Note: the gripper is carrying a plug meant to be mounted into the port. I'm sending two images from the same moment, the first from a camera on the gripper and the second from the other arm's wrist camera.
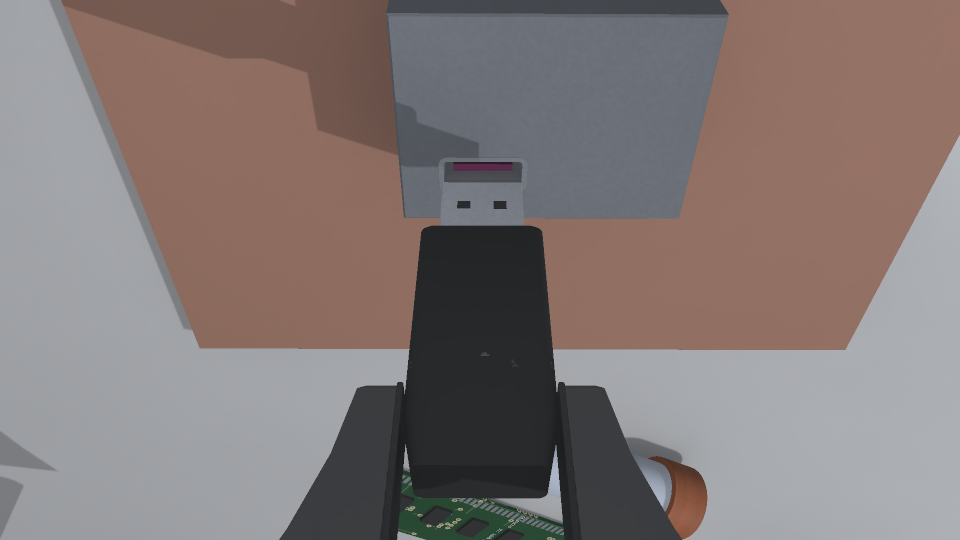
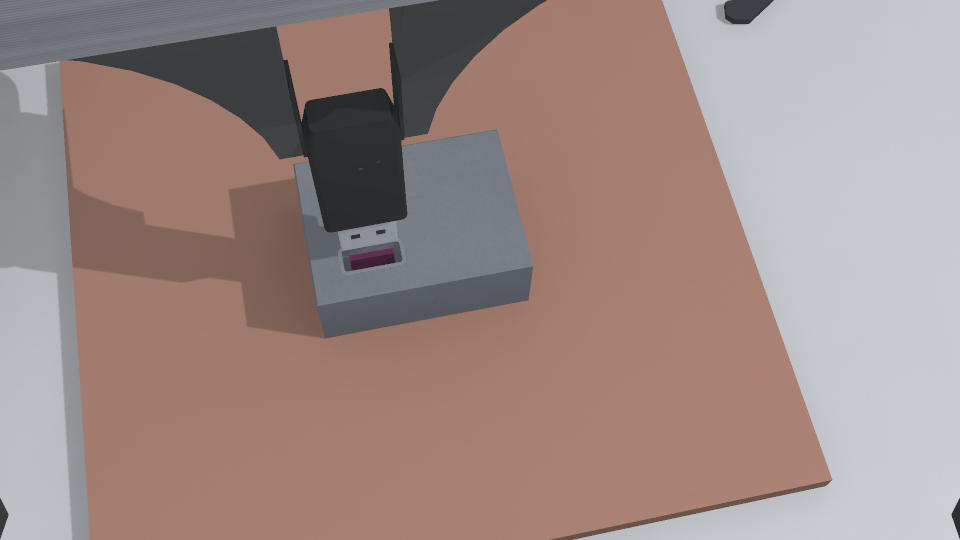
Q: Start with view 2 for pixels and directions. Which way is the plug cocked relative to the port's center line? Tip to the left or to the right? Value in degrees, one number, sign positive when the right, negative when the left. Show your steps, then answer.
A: Tip at (368, 237)
30 mm back along its center line: (356, 165)
If it were straight, that would be at (357, 162)
The difference has a component of 0.6 px to the left
At about 5.37 px/mm, that's 0.6 / 5.37 = 0.1 mm
Its back end leans asin(0.1 / 30) = 0° that way
Answer: 0
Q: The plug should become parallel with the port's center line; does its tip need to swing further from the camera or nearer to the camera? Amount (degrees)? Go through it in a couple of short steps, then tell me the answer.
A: If it were straight, the plug would be seen about 28° from end-on
It's seen about 27° from end-on
Its back end leans 28 - 27 = 1° nearer to the camera, so its tip points further from the camera
Answer: nearer, 1 degree
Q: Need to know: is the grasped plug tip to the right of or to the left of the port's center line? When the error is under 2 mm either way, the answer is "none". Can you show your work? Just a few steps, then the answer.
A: Tip at (368, 237), port at (372, 256)
Gap along the axis ≈ 6.6 mm
Pushed straight in, it lands at (370, 251)
Its miss has a component of 1.0 px to the left
Scale that way ≈ 4.65 px/mm
Offset = 1.0 / 4.65 = 0.2 mm
Answer: none
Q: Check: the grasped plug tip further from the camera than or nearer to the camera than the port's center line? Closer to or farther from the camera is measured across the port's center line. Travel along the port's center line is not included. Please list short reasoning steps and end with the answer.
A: View 2: tip at (368, 237), port at (372, 256)
View 1: tip at (482, 193), port at (482, 175)
Let g be the gap along the axis, d the offset away from view 2's camera, and s the offset to the right in view 2
s ≈ -0.2 mm
In view 2 it looks 4.1 mm out along the axis: 0.45 g + 0.89 d = 4.1
In view 1 it looks 2.8 mm out along the axis: 0.57 g - 0.82 d + 0.04 s = 2.8
Solving: g = 6.7 mm, d = 1.2 mm
Answer: further
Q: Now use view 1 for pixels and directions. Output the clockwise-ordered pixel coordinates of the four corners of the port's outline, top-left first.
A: (443, 161), (522, 162), (521, 188), (444, 187)
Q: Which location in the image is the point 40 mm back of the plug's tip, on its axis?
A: (480, 410)
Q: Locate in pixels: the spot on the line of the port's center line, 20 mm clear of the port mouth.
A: (483, 257)
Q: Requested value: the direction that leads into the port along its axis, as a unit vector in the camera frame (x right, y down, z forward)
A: [0.00, -0.67, 0.74]
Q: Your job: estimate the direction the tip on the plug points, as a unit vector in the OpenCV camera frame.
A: [0.00, -0.69, 0.73]
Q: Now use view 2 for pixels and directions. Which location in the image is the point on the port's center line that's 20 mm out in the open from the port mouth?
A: (365, 211)
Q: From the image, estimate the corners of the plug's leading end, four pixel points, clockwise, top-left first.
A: (338, 232), (394, 222), (398, 241), (341, 251)
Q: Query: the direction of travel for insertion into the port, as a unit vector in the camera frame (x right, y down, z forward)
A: [-0.02, 0.44, 0.90]
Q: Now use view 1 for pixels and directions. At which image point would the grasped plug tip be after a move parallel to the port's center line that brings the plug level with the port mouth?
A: (481, 168)
